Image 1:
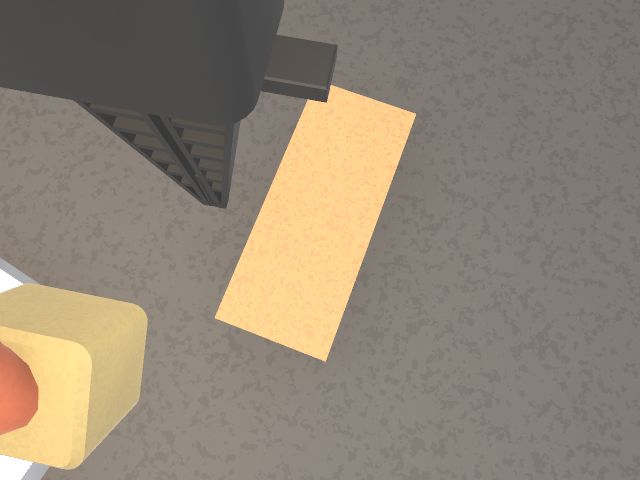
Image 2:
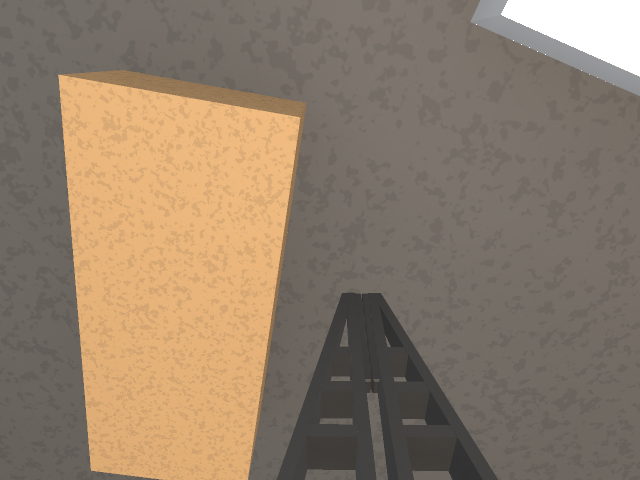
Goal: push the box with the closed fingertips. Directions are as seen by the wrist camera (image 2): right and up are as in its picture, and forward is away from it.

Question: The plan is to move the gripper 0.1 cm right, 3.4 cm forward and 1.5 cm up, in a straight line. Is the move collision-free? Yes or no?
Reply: No

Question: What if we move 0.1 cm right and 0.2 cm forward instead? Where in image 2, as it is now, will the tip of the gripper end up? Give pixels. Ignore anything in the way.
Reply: (364, 297)

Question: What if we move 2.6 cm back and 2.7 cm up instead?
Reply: (373, 193)

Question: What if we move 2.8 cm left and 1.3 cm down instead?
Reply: (263, 343)
